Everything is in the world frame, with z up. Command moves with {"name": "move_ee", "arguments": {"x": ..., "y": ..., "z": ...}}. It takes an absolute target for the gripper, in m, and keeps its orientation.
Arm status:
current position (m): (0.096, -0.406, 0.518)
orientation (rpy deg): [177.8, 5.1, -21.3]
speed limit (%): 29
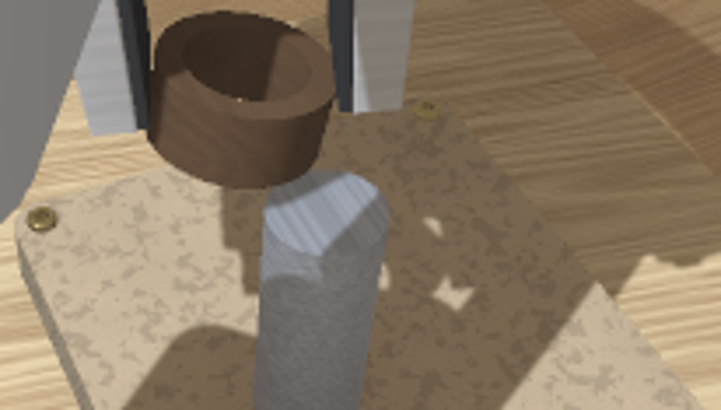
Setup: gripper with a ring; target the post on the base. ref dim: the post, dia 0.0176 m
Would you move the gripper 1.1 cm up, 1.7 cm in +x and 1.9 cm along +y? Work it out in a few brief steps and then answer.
Now at (0.096, -0.406, 0.518)
Move by (0.017, 0.019, 0.011)
x: 0.096 + 0.017 = 0.113
y: -0.406 + 0.019 = -0.387
z: 0.518 + 0.011 = 0.529
So: {"name": "move_ee", "arguments": {"x": 0.113, "y": -0.387, "z": 0.529}}
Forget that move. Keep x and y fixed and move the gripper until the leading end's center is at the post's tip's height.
{"name": "move_ee", "arguments": {"x": 0.096, "y": -0.406, "z": 0.513}}
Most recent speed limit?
29%
